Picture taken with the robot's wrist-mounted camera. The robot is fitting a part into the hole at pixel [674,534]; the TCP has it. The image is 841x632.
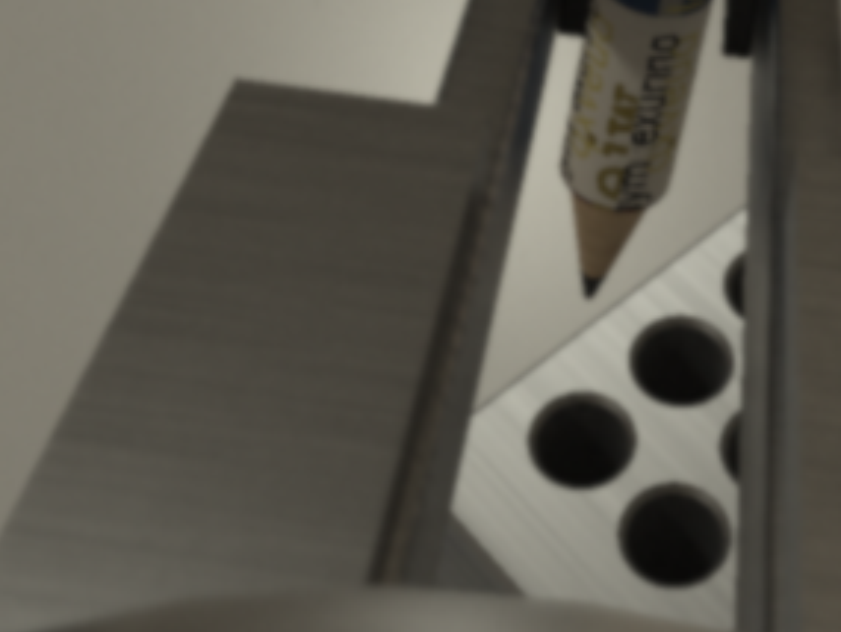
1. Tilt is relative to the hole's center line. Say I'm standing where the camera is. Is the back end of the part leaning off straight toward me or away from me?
Away
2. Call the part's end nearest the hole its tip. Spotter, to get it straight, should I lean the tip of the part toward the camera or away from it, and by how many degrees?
Away from the camera, 5°
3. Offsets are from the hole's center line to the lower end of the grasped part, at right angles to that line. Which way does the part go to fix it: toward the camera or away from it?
Toward the camera, 3.4 mm.
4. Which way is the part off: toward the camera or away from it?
Away from the camera, 3.4 mm.
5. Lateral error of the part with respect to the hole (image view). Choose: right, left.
Left
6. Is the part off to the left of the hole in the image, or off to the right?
It's off to the left.
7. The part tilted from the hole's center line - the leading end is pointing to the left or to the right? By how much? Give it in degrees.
9 degrees left
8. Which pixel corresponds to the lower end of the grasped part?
[588, 295]
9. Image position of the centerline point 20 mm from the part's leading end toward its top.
[616, 165]
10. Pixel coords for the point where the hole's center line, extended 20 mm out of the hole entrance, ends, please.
[675, 443]
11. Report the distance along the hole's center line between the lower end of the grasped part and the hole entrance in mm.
43.6 mm
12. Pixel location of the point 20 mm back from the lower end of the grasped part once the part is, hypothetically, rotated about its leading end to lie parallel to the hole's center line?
[584, 177]
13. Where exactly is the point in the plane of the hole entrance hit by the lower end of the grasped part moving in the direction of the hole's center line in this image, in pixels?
[597, 508]
